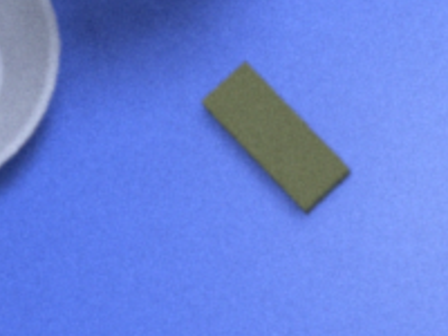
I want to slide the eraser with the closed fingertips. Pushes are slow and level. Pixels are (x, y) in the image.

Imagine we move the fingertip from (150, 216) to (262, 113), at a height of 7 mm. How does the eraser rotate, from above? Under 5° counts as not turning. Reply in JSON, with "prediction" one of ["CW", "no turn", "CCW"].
{"prediction": "CW"}
